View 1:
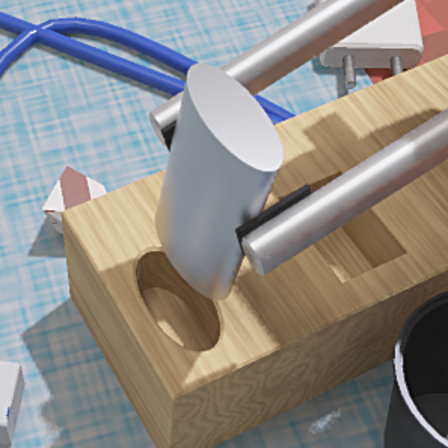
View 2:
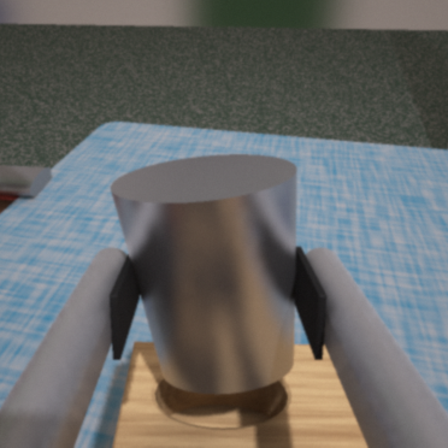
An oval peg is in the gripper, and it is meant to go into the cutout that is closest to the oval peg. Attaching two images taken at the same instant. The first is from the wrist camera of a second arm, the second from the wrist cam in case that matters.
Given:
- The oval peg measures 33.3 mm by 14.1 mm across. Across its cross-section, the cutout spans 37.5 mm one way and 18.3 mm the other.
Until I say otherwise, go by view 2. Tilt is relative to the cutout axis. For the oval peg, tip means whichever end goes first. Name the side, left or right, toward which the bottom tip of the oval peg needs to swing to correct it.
left
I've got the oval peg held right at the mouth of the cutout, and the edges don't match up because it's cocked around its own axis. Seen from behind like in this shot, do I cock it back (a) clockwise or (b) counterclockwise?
a
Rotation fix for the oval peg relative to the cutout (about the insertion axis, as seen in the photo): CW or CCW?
CW
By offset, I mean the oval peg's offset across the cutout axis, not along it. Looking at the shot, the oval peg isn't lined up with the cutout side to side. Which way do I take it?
Left
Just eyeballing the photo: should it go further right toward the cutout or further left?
It should go further left.
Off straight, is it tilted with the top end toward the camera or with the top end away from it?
Top toward
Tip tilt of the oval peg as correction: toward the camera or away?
As correction, the tip should be tilted 4° toward the camera.
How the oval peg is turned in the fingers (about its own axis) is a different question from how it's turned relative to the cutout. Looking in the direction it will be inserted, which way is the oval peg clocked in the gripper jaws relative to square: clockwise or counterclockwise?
Counterclockwise
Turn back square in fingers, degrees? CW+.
+2°
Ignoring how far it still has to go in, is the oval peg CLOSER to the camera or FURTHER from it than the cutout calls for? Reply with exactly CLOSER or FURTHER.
CLOSER
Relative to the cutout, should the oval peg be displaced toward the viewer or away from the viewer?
Away from the viewer
